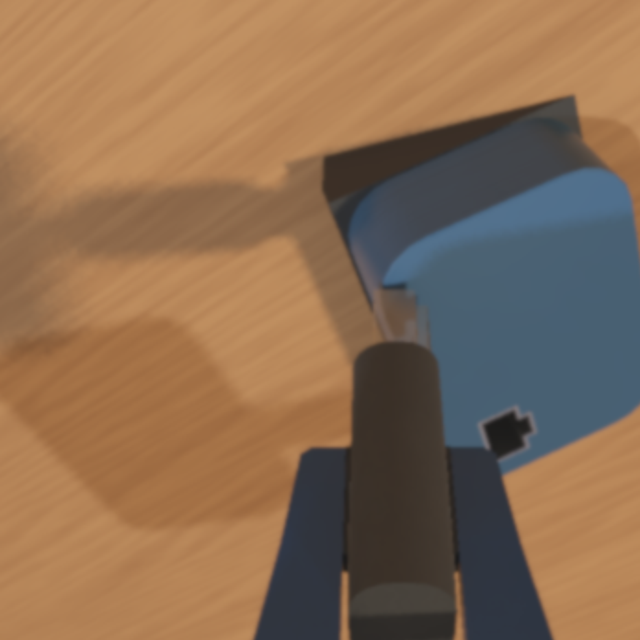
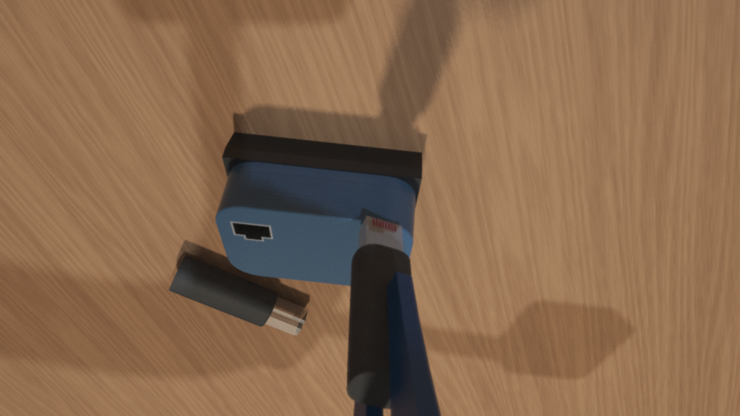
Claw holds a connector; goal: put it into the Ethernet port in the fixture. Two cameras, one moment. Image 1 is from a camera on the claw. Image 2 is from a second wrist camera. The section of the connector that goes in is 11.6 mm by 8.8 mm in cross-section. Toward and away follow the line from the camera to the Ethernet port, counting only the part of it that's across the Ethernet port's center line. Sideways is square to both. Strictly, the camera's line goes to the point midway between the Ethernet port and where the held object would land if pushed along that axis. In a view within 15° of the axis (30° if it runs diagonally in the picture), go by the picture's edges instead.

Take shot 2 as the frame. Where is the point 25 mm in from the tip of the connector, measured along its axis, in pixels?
(381, 287)
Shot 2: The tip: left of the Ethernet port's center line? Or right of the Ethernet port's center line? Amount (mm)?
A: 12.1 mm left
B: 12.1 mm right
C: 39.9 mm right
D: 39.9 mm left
C
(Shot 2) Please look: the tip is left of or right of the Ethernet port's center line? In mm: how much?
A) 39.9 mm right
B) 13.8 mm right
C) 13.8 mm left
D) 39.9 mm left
A
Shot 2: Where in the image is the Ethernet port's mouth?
(252, 230)
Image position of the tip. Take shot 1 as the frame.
(393, 315)
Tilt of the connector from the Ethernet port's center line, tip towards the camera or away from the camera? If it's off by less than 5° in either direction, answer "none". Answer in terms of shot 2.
away
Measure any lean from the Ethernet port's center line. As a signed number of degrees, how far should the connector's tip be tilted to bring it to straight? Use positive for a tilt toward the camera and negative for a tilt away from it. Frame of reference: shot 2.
+18°
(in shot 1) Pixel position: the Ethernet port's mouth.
(504, 435)
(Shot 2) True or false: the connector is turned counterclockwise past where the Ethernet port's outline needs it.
False
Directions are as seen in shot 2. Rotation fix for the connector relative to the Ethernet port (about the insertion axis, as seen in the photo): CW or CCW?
CCW
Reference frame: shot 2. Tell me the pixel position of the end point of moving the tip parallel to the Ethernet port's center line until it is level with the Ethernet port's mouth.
(380, 224)
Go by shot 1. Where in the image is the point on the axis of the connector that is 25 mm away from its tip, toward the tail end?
(396, 428)
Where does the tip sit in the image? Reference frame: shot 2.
(380, 228)
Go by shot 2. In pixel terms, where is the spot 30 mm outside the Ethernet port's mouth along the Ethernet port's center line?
(229, 315)
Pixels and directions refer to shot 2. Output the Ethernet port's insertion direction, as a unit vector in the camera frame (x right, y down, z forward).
[0.09, -0.81, 0.58]
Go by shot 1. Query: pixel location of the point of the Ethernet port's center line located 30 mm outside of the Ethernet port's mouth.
(576, 558)
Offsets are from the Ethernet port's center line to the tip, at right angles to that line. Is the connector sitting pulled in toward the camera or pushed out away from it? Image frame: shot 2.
Pulled in toward the camera, 17.0 mm.
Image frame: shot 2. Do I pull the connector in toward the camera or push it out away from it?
Push it out away from the camera, 17.0 mm.
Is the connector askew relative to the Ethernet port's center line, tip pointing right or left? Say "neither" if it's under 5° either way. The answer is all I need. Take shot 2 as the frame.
neither
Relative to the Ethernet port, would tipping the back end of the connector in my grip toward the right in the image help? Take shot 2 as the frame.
No
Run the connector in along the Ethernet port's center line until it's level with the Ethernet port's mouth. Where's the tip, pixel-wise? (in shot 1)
(391, 311)
